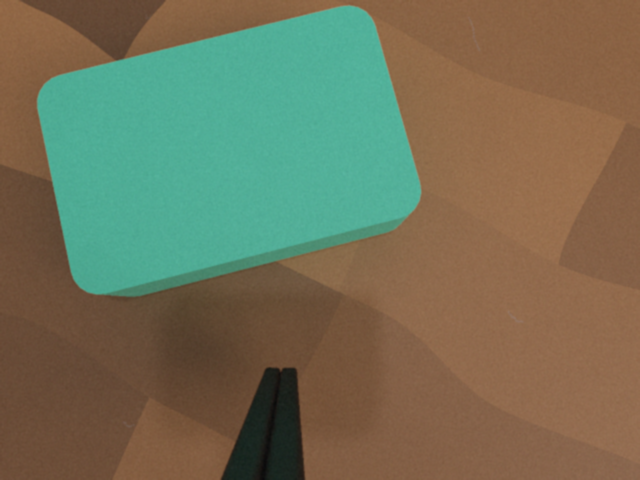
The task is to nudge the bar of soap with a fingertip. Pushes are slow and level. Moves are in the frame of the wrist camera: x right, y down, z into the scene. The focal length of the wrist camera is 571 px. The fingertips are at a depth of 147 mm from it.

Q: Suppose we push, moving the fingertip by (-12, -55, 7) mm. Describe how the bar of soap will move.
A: It slides along with almost no turn.
